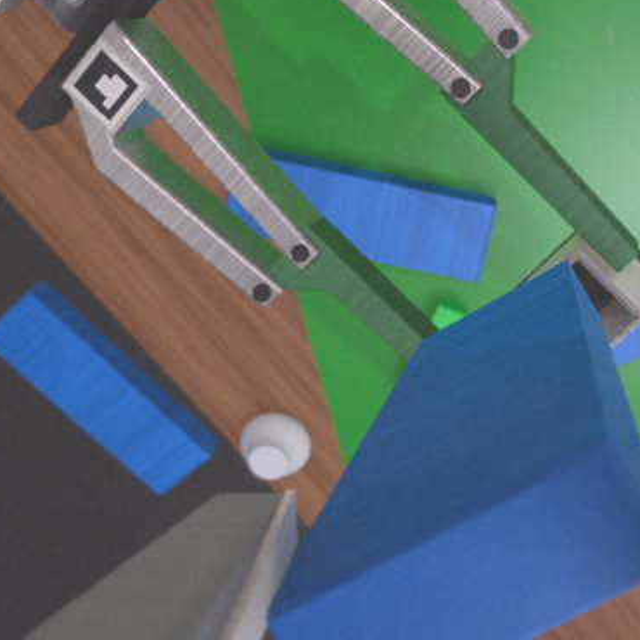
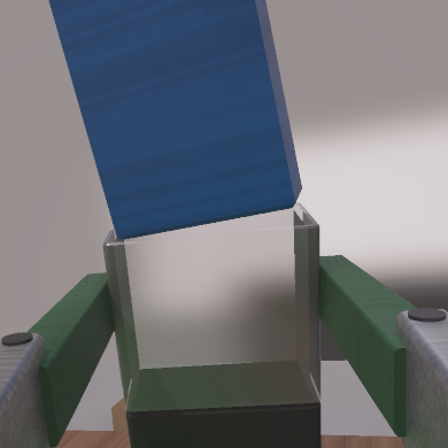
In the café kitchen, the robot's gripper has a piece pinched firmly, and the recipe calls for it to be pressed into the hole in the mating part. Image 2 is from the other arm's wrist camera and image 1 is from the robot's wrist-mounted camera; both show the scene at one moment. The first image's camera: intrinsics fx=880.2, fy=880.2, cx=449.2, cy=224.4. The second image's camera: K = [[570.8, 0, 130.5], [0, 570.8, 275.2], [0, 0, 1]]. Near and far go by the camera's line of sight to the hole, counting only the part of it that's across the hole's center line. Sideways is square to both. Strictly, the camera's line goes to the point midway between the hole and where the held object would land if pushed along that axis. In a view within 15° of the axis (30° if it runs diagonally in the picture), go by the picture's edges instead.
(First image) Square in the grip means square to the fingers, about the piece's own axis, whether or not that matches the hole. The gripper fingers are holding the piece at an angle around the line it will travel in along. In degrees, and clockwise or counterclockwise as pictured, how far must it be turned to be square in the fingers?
29.4 degrees, clockwise

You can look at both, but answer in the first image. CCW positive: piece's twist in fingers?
+29.4°

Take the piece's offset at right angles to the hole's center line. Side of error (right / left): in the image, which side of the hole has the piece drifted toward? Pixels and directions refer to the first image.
Left

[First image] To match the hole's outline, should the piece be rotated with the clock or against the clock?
against

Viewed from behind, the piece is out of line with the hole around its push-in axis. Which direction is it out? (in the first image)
Clockwise

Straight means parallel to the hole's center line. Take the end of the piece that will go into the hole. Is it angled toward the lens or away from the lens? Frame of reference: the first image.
Away from the lens

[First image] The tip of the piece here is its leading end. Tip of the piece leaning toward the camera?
No

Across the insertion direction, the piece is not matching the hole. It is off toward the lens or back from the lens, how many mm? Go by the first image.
Toward the lens, 2.0 mm.

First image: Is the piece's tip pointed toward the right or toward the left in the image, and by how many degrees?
Toward the left, 5.4°

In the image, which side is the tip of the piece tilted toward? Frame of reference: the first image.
Left

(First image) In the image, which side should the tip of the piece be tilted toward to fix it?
Right
